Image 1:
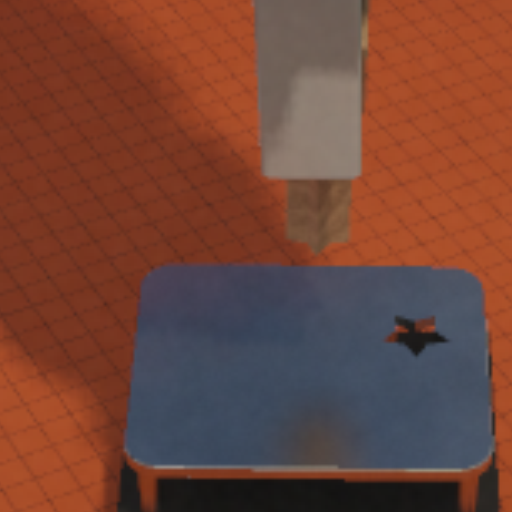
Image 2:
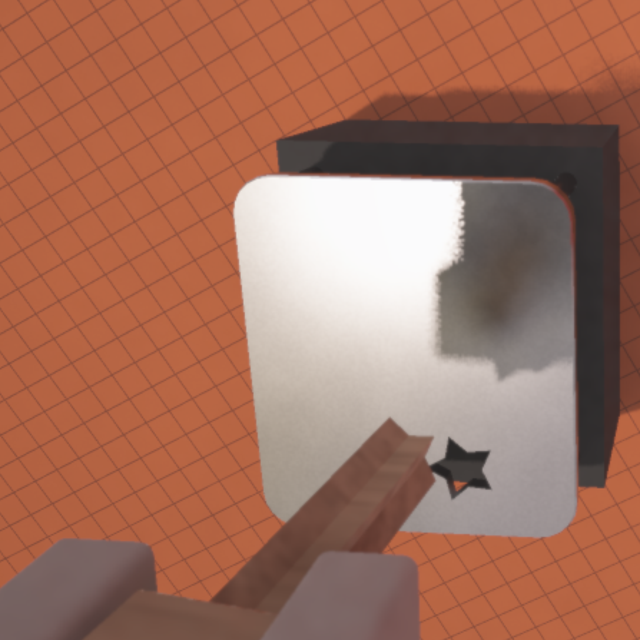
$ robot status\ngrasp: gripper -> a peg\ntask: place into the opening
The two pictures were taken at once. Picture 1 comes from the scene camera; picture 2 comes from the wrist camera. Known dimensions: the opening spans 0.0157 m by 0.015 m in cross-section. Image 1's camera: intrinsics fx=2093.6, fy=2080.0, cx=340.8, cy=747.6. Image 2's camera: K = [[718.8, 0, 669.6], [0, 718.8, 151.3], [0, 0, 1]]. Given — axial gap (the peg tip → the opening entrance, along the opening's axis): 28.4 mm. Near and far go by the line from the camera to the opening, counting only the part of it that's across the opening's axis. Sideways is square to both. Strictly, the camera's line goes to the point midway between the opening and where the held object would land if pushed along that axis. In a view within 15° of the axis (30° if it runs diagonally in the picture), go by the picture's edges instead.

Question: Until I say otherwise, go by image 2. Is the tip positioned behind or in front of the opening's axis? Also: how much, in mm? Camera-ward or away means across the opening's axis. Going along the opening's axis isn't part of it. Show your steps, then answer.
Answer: Image 2: tip at (403, 454), opening at (461, 469)
Image 1: tip at (318, 232), opening at (415, 334)
Let g be the gap along the axis, d the offset away from image 2's camera, and s the offset to the right in image 2
s ≈ -11.2 mm
In image 2 it looks 1.9 mm out along the axis: 0.62 g + 0.78 d + 0.04 s = 1.9
In image 1 it looks 21.2 mm out along the axis: 0.77 g - 0.29 d + 0.57 s = 21.2
Solving: g = 28.4 mm, d = -19.6 mm
=> In front, 19.6 mm
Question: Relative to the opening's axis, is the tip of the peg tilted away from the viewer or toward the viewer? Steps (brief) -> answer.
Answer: If it were straight, the peg would be seen about 40° from end-on
It's seen about 44° from end-on
Its tail end leans 44 - 40 = 4° away from the viewer, so its tip points toward the viewer
=> Toward
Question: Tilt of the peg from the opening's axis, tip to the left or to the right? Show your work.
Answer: Tip at (403, 454)
30 mm back along its center line: (286, 589)
If it were straight, that would be at (311, 589)
The difference has a component of 21.9 px to the left
At about 7.5 px/mm, that's 21.9 / 7.5 = 2.9 mm
Its tail end leans asin(2.9 / 30) = 6° that way, so its tip points to the right
=> Right
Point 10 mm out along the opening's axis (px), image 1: (417, 300)
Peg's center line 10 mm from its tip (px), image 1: (318, 199)
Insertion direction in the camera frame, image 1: [-0.01, 0.63, 0.78]
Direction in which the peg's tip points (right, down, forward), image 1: [-0.02, 0.53, 0.85]
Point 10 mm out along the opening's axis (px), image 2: (445, 499)
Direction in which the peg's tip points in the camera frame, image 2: [0.17, -0.20, 0.97]
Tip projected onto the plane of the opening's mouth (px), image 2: (458, 374)
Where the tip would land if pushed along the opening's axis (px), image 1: (318, 332)
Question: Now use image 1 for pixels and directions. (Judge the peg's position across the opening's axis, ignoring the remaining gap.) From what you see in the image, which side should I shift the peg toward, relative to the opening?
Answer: The right
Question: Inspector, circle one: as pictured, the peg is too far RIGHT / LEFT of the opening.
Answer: Left
